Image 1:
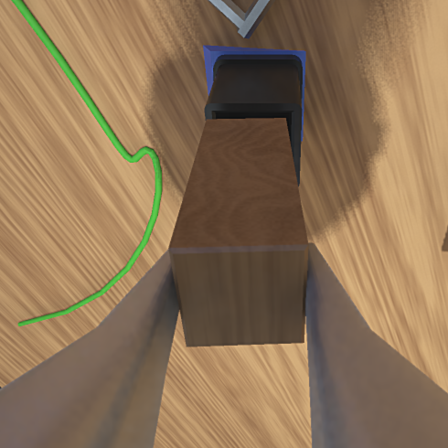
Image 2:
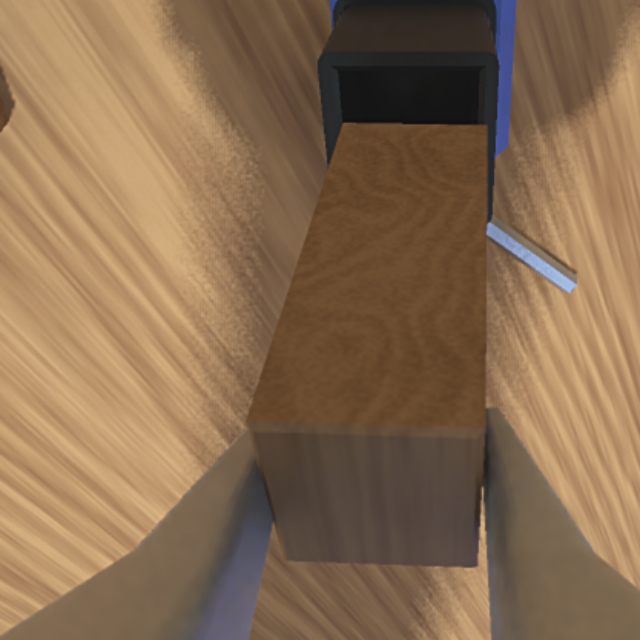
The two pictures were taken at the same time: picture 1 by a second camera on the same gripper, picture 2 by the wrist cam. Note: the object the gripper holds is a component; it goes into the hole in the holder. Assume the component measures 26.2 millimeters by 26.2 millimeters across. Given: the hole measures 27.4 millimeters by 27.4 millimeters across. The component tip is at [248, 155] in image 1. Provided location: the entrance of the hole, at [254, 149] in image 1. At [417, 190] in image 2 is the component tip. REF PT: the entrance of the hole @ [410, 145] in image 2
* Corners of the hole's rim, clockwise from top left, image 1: [215, 113], [291, 113], [290, 181], [221, 181]
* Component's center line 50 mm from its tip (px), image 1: [245, 229]
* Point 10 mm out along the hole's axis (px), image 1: [253, 162]
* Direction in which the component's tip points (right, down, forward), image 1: [-0.04, -0.59, 0.81]
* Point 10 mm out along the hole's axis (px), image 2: [408, 163]
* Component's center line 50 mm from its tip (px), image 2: [394, 353]
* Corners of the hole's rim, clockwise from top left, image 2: [337, 72], [479, 72], [475, 210], [349, 210]
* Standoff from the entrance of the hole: 13.1 mm
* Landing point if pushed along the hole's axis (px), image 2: [418, 165]
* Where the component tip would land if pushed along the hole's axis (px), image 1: [250, 139]

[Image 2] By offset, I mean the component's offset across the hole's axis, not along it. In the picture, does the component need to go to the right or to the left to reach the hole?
It needs to go to the left.

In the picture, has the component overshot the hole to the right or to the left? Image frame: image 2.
It has overshot to the right.

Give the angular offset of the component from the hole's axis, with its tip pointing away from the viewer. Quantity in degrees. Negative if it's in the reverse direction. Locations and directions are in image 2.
-6

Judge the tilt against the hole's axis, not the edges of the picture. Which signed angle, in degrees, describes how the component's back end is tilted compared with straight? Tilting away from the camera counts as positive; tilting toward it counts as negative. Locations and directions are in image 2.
+6°

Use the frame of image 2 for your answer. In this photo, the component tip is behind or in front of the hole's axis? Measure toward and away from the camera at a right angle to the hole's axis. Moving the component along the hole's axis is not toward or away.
Behind

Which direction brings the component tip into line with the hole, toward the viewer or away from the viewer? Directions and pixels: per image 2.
Toward

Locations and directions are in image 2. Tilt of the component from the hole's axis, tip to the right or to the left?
Right

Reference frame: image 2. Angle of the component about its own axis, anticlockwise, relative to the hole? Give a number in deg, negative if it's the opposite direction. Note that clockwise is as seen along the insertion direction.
0

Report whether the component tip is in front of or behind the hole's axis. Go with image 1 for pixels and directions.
In front

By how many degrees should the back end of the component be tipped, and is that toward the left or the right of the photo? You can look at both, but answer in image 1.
2°, toward the left.

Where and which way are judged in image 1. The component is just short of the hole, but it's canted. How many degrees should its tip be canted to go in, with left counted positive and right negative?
-2°
